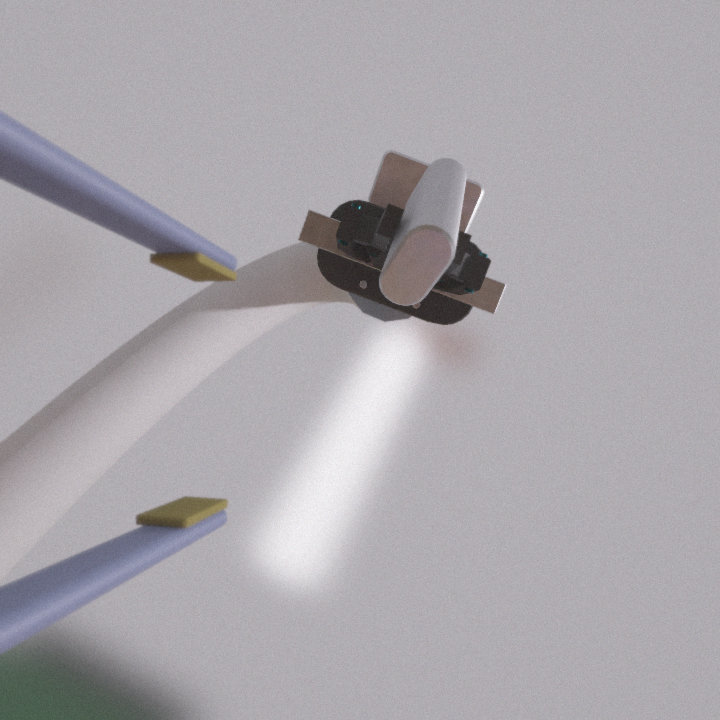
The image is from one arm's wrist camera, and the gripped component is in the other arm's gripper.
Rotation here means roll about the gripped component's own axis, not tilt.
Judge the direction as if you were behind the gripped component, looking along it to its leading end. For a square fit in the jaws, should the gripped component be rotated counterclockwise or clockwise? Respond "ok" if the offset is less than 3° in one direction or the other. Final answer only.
Clockwise
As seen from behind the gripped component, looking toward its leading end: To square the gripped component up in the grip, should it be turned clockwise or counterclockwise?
Clockwise
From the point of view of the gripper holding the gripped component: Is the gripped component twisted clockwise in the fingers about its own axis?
No
